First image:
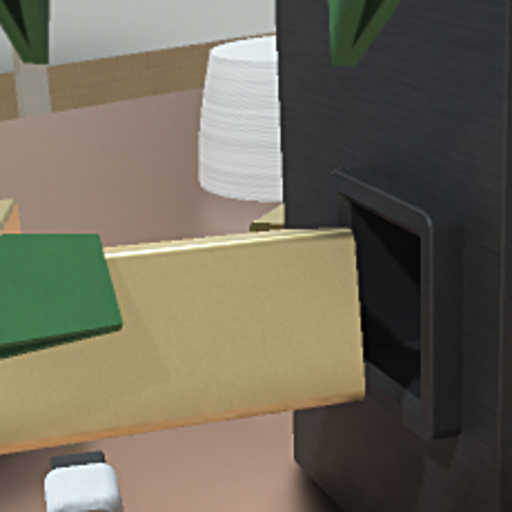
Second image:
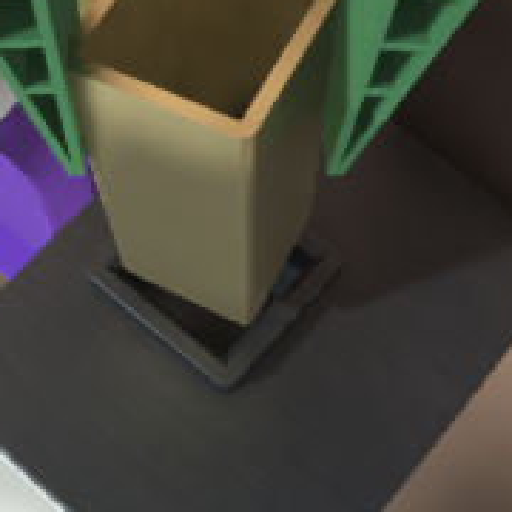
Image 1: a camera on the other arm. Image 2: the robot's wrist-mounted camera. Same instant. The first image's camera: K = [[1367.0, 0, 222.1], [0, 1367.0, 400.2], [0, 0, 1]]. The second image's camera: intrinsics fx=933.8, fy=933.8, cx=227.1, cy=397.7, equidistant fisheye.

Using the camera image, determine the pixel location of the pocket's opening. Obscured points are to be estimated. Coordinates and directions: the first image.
(377, 301)
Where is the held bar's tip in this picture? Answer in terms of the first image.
(323, 311)
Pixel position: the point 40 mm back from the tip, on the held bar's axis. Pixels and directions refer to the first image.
(112, 337)
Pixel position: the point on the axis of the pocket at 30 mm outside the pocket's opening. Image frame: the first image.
(224, 328)
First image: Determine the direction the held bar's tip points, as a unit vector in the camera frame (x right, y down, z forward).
[0.93, -0.14, 0.34]
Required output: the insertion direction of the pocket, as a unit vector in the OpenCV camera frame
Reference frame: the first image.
[0.94, -0.18, 0.29]
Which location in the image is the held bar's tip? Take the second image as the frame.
(217, 236)
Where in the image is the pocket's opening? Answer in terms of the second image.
(216, 259)
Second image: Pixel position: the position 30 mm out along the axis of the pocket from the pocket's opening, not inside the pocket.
(221, 193)
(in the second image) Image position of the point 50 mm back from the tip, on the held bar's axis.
(207, 106)
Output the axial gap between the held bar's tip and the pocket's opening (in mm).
11.0 mm
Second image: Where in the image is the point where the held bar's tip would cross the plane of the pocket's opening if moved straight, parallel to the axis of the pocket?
(215, 258)
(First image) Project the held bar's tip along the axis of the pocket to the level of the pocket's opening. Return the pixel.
(378, 301)
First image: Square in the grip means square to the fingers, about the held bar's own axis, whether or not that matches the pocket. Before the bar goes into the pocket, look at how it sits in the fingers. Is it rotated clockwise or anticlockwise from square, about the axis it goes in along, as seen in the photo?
It's rotated clockwise from square.
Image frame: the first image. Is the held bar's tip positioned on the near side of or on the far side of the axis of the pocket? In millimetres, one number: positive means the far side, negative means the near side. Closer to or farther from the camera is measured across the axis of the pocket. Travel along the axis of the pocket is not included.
-0.2
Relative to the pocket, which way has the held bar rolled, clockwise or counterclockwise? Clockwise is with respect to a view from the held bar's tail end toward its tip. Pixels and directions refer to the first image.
counterclockwise
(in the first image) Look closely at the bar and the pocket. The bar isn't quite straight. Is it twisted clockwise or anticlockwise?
anticlockwise
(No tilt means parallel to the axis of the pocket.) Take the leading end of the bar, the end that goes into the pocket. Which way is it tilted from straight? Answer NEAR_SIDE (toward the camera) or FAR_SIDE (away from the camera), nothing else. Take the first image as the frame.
FAR_SIDE
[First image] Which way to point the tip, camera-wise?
Toward the camera.
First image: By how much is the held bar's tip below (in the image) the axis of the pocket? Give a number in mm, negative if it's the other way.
0.1
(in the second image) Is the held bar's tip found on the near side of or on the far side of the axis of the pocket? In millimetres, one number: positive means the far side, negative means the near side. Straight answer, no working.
0.1
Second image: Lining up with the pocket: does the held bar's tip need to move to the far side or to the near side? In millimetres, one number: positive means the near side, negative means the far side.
0.1
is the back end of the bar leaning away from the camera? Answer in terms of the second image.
no
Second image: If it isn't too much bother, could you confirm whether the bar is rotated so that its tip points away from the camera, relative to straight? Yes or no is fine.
Yes
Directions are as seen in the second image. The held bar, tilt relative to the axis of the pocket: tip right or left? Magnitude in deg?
right, 3°
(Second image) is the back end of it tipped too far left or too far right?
left
